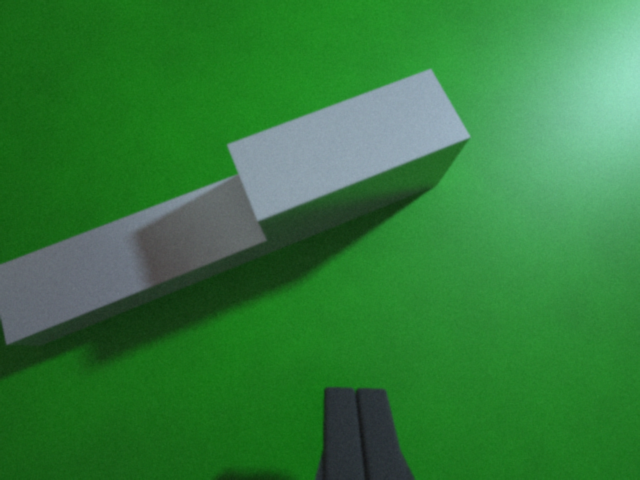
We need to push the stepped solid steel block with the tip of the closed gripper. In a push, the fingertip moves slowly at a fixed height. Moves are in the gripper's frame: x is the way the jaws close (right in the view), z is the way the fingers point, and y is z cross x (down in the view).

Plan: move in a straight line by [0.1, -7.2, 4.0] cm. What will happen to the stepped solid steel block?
It slides, and turns counterclockwise by about 15° (seen from above).
